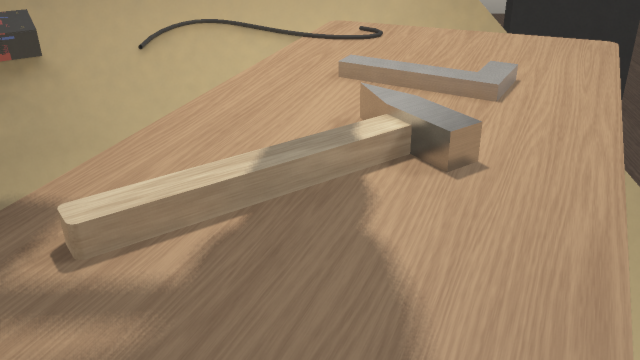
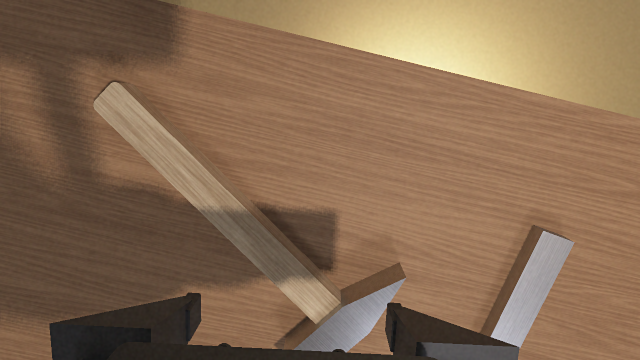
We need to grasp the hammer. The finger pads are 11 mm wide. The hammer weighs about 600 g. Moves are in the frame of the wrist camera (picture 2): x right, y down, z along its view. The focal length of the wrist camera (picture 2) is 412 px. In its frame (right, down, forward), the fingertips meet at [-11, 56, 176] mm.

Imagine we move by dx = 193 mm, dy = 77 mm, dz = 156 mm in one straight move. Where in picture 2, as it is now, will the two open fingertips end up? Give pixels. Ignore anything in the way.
[496, 342] and [595, 347]

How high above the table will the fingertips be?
-2 mm

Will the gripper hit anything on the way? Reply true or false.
true

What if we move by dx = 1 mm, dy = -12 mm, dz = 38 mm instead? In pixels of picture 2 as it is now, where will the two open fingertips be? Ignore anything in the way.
[223, 262] and [375, 270]

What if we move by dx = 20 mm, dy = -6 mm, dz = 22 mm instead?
[255, 280] and [419, 288]

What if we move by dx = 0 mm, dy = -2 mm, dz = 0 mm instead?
[201, 301] and [385, 310]

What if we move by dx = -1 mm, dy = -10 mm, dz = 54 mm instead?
[226, 260] and [368, 267]

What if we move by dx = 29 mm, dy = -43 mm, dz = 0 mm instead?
[269, 208] and [453, 216]

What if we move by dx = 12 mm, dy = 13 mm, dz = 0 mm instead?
[230, 338] and [415, 347]
